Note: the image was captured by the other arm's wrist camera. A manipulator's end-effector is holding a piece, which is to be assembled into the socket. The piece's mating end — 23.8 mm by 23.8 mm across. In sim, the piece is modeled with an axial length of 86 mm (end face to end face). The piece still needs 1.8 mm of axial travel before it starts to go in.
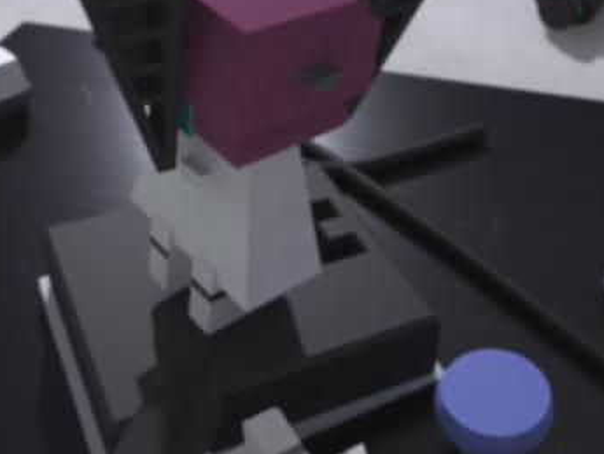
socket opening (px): (305, 235)
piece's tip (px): (218, 285)
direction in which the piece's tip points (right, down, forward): [-0.18, 0.81, 0.56]
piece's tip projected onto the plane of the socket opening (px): (219, 291)
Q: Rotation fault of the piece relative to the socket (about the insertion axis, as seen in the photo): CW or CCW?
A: CCW
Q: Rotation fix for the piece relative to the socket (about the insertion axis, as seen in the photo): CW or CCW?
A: CW
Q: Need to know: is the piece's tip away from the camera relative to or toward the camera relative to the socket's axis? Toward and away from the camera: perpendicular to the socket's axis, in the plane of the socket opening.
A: toward
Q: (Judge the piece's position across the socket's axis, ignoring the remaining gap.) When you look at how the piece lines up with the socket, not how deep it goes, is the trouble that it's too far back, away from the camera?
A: No
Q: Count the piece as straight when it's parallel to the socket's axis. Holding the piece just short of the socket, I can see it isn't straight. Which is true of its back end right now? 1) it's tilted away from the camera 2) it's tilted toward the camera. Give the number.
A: 2
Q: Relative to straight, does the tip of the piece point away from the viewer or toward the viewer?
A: away
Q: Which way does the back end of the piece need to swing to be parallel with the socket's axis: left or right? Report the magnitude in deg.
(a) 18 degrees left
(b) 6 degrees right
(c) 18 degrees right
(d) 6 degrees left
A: d
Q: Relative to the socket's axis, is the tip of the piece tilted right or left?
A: left
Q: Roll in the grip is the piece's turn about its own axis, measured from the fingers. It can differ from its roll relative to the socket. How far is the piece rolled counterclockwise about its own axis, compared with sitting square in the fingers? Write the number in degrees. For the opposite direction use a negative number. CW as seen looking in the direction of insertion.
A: 16
